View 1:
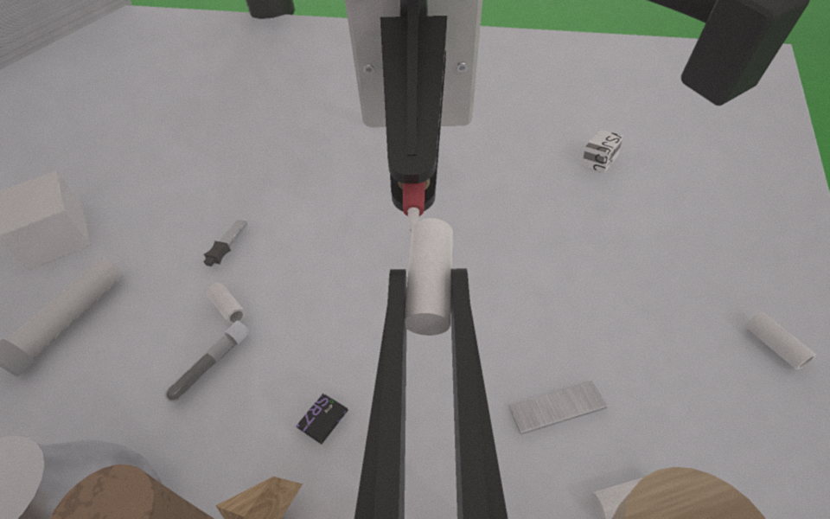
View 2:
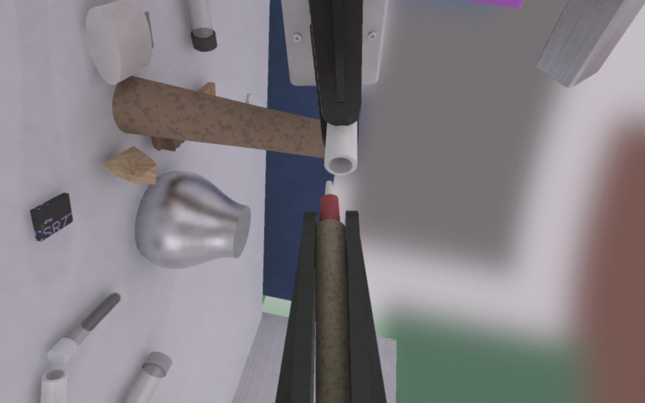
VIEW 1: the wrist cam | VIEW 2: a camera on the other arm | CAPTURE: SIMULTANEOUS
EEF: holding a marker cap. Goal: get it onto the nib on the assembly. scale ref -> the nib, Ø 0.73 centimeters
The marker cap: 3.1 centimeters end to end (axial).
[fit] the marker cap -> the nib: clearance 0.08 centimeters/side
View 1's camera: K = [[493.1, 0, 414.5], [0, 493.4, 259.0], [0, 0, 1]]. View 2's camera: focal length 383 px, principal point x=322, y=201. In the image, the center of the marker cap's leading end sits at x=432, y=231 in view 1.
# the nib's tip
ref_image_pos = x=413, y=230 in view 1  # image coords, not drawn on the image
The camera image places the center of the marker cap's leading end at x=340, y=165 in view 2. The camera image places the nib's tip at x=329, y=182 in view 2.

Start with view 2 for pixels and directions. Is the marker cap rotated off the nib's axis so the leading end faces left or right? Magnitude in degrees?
left, 4 degrees
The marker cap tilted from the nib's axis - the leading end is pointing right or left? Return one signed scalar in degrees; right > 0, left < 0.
-4
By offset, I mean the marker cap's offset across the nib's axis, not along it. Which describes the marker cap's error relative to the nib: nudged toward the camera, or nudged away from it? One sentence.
It's nudged toward the camera.
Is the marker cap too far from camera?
No
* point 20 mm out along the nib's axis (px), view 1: x=412, y=287
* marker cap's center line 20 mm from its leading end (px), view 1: x=429, y=287
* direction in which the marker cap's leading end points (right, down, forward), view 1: [0.07, -0.81, 0.58]
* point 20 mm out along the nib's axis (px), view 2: x=328, y=142
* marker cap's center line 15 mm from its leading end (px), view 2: x=341, y=136
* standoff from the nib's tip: 3 mm
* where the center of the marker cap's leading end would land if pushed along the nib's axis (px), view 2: x=340, y=172
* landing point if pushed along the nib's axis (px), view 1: x=432, y=221
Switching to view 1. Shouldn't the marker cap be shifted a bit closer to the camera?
No
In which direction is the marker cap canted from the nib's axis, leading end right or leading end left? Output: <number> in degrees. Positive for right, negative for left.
3
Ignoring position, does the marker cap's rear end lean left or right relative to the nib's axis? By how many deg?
left, 3 degrees
